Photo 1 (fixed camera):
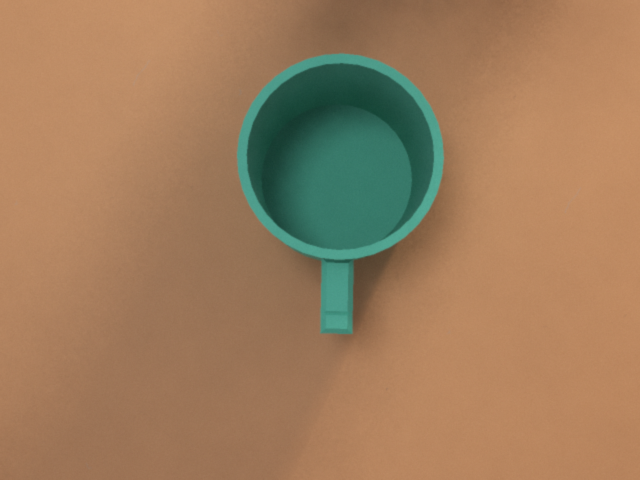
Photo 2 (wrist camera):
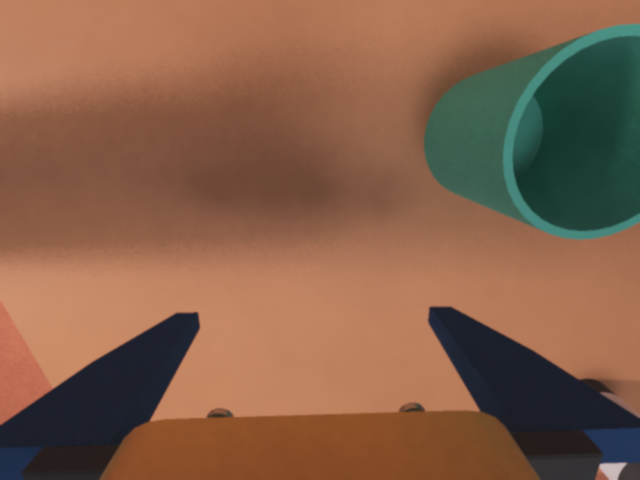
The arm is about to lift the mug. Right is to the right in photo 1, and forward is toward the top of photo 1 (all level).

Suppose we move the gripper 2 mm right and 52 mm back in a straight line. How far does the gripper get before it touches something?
All the way
